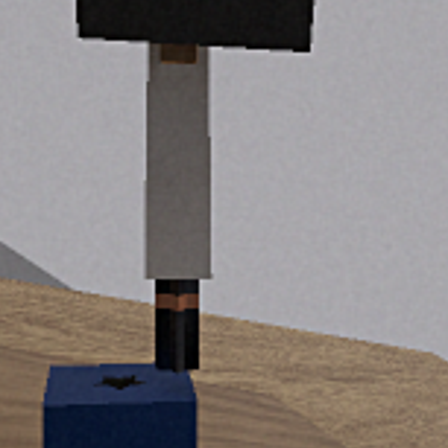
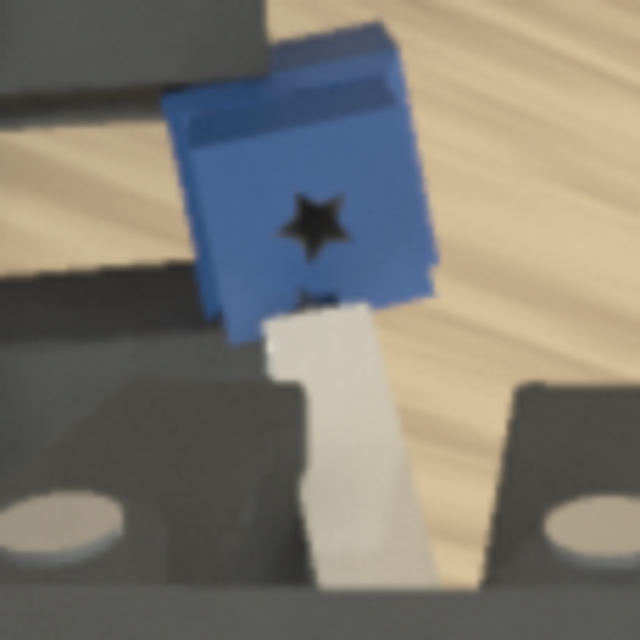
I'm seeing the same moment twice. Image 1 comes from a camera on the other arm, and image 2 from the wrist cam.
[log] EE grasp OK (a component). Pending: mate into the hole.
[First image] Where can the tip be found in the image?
[177, 368]
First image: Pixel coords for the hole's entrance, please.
[119, 382]
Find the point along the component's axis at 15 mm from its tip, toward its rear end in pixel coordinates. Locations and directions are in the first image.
[177, 200]
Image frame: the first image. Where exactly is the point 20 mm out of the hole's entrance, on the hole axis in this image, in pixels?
[118, 158]
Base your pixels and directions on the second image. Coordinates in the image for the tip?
[311, 312]
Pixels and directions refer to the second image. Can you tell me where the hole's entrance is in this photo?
[315, 225]
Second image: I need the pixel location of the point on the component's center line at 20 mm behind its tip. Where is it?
[339, 430]
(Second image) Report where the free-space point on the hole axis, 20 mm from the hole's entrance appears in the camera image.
[343, 325]
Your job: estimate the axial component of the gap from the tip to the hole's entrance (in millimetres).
1.5
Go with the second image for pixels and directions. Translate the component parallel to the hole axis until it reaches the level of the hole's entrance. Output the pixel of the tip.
[310, 305]
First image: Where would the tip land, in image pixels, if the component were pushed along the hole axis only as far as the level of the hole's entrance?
[177, 384]
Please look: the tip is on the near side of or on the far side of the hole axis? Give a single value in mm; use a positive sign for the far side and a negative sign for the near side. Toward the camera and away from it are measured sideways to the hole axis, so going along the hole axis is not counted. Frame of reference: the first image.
-1.1
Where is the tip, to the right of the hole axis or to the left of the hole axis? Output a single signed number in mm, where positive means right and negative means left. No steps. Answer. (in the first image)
5.1
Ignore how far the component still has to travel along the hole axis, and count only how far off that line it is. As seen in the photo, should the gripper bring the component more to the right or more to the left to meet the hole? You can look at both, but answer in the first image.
It should bring it more to the left.
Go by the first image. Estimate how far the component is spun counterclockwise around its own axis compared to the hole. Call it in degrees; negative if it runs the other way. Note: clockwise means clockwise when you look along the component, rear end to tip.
-4
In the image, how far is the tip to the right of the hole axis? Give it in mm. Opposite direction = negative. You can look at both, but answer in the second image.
-1.5
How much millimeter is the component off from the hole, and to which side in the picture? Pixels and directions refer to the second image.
1.5 mm to the left
